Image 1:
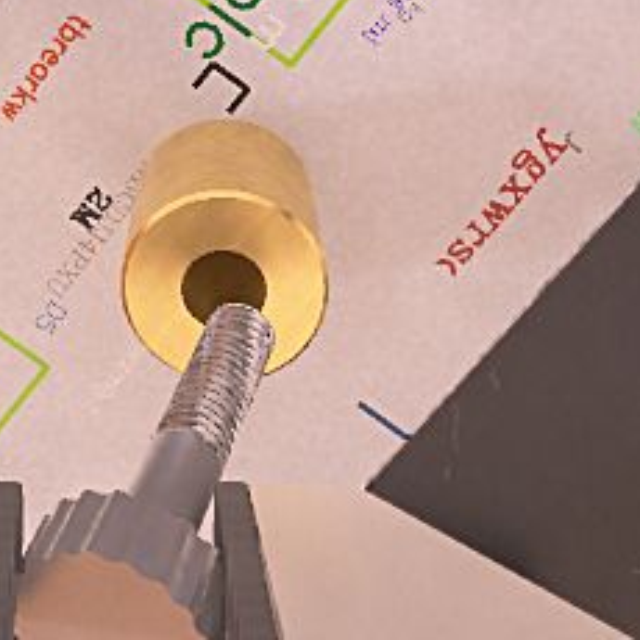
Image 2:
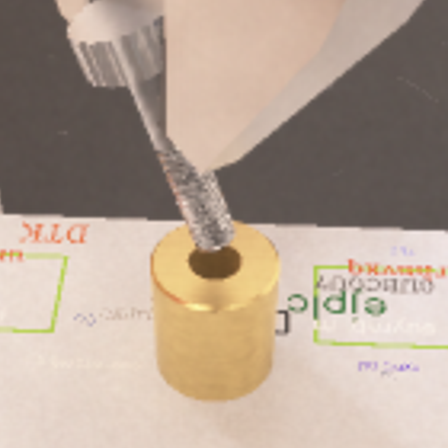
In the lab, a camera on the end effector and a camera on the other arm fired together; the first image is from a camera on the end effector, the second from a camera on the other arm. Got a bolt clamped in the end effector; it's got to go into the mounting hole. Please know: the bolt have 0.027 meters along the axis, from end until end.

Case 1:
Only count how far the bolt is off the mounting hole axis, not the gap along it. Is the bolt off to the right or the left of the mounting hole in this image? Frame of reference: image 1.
The right
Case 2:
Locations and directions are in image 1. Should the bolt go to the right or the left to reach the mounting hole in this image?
The left
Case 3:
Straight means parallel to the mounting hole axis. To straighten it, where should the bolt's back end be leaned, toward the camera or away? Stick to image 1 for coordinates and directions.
It should be leaned toward the camera.
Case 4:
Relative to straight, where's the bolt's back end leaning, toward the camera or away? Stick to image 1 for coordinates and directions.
It's leaning away from the camera.
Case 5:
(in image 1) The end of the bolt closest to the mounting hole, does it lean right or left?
It leans right.
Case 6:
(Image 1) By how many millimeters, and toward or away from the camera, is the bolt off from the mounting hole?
0.8 mm away from the camera.
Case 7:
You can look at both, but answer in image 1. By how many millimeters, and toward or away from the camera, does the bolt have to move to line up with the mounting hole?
0.8 mm toward the camera.
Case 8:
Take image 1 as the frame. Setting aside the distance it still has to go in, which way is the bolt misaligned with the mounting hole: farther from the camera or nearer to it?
Farther
